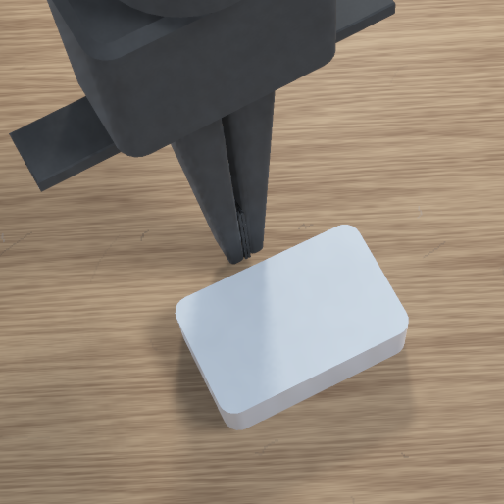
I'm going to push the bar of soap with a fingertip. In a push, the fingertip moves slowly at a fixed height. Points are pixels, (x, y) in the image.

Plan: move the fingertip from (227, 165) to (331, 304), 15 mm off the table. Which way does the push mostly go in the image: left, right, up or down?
down

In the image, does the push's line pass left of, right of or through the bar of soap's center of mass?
Right of it

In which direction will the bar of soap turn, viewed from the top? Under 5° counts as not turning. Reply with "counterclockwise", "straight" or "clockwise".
clockwise
